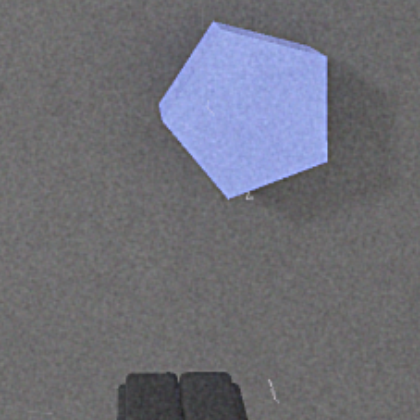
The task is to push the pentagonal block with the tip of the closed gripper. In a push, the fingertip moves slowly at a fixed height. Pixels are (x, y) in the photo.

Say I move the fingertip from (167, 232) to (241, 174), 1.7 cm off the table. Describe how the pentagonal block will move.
It slides, and turns counterclockwise by about 20° (seen from above).
